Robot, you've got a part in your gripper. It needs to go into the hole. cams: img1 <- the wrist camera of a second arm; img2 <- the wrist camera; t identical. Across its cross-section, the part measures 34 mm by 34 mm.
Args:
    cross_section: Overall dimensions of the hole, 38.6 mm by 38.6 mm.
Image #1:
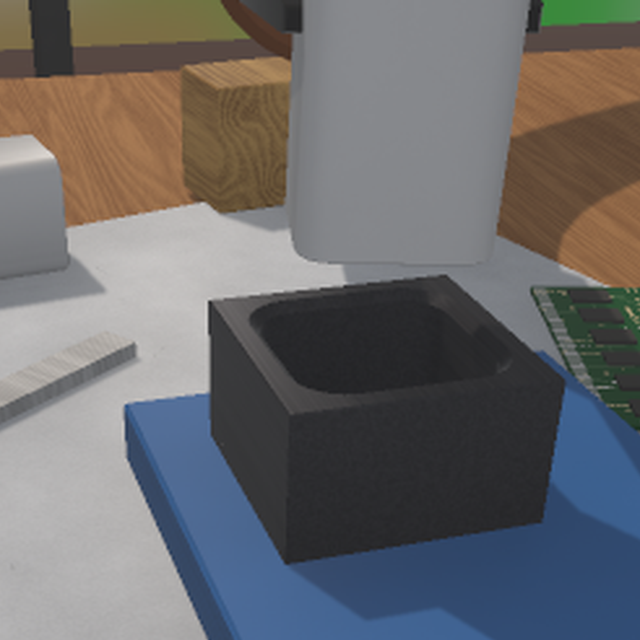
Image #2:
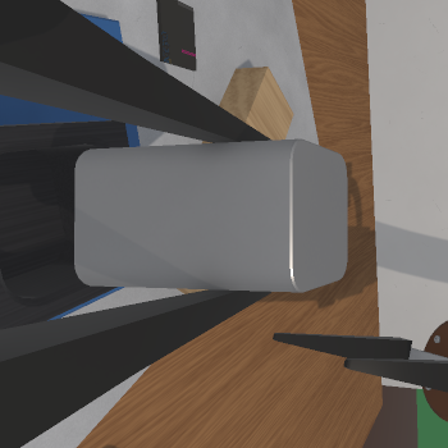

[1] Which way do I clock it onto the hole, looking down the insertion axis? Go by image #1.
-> Counterclockwise
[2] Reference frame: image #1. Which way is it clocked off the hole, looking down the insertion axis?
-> Clockwise
